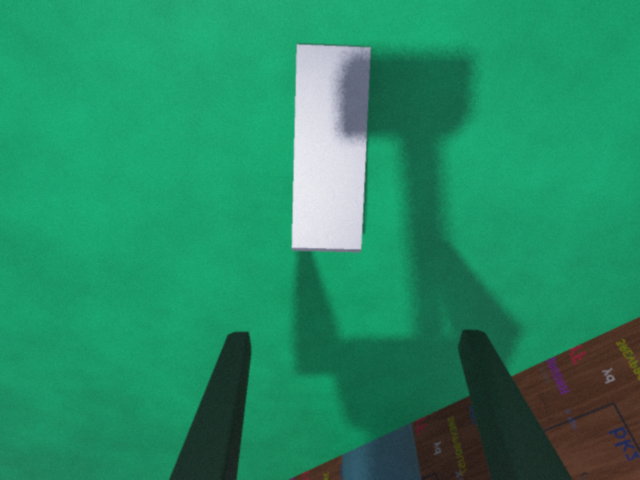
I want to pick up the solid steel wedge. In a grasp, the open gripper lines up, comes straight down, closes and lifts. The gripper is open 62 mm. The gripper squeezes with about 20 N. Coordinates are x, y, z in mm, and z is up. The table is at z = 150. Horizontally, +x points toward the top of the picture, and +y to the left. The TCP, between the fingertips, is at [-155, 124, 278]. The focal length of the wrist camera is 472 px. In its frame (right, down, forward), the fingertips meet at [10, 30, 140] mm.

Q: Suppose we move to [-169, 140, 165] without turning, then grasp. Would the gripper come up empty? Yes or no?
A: No

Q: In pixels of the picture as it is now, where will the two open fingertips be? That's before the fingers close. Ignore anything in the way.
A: [245, 178] and [369, 177]

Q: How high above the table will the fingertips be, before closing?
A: 15 mm

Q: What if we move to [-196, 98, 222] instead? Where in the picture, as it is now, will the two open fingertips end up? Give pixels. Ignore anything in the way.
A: [332, 299] and [472, 298]

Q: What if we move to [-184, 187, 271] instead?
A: [79, 379] and [259, 377]

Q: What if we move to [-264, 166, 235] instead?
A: [197, 411] and [318, 410]

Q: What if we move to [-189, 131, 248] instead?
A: [249, 335] and [408, 333]
